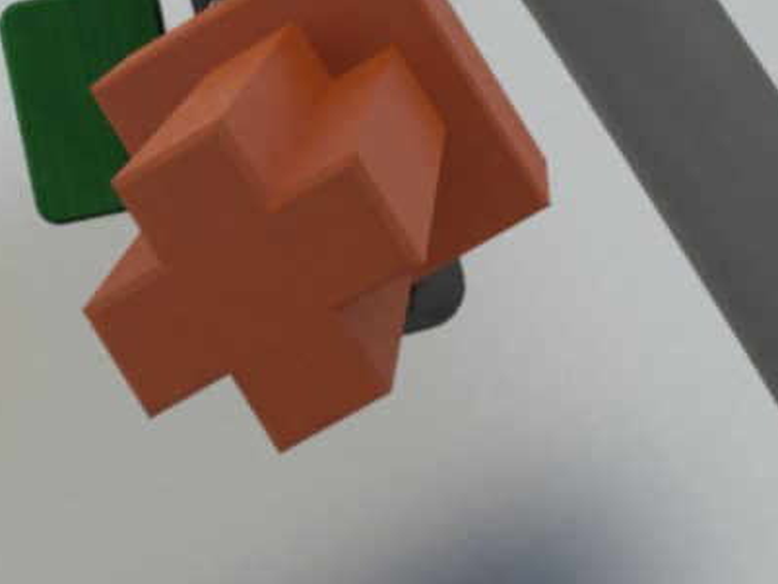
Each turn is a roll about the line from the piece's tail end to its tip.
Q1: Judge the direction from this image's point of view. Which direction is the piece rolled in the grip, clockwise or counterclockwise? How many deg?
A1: 17° counterclockwise
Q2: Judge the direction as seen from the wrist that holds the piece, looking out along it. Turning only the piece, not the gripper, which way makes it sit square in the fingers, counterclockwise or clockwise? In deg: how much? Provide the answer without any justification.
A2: 17° counterclockwise
